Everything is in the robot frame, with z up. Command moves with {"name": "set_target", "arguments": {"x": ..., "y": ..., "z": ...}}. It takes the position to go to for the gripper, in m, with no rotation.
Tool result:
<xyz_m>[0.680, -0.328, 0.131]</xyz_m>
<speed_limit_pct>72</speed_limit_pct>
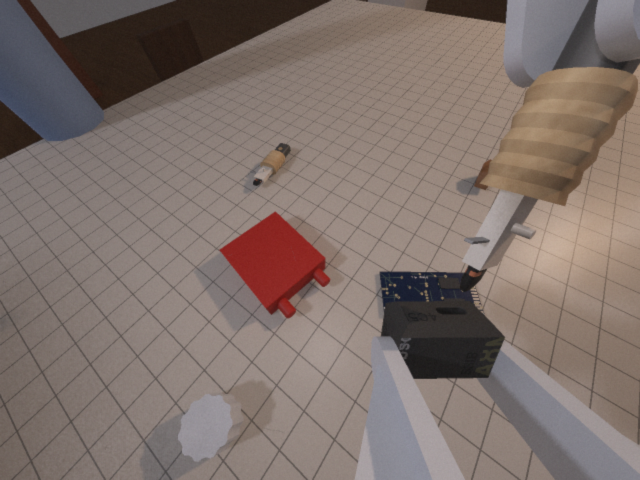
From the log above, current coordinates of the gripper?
[0.680, -0.328, 0.131]
